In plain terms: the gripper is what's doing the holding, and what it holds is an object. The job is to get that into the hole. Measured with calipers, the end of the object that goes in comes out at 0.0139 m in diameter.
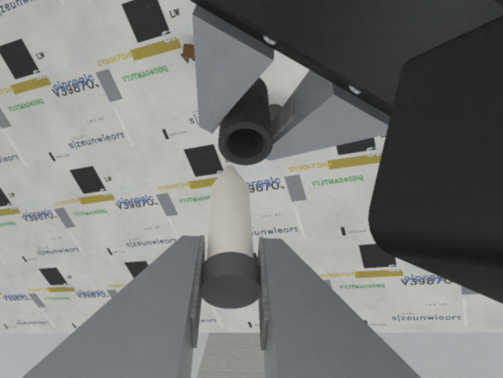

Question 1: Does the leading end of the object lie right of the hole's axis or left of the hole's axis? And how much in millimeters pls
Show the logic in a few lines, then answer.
Tip at [229, 168], hole at [245, 145]
Gap along the axis ≈ 10.1 mm
Pushed straight in, it lands at [230, 151]
Its miss has a component of 14.9 px left
Scale that way ≈ 2.49 px/mm
Offset = 14.9 / 2.49 = 6.0 mm
Answer: Left, 6.0 mm
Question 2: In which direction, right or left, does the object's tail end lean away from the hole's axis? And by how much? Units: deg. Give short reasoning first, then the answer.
Tip at [229, 168]
50 mm back along its center line: [230, 287]
If it were straight, that would be at [224, 288]
The difference has a component of 5.9 px right
At about 3.61 px/mm, that's 5.9 / 3.61 = 1.6 mm
Its tail end leans asin(1.6 / 50) = 2° that way, so its tip points left
Answer: Right, 2°
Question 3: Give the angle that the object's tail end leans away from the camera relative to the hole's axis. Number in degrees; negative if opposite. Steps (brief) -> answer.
If it were straight, the object would be seen about 42° from end-on
It's seen about 41° from end-on
Its tail end leans 42 - 41 = 1° toward the camera, so its tip points away from the camera
Answer: -1
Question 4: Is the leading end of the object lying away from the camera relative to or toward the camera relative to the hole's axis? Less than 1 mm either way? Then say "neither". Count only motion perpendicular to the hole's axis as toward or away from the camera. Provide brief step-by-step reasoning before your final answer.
Tip at [229, 168], hole at [245, 145]
Gap along the axis ≈ 10.1 mm
Pushed straight in, it lands at [230, 151]
Its miss has a component of 6.5 px away from the camera
Scale that way ≈ 1.95 px/mm
Offset = 6.5 / 1.95 = 3.3 mm
Answer: Away
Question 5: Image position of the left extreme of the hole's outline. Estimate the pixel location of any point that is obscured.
[226, 144]
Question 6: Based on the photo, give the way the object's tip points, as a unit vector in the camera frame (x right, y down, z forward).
[-0.01, -0.59, 0.81]
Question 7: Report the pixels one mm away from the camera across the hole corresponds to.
2.0
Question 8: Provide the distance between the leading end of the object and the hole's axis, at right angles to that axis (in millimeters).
6.9 mm
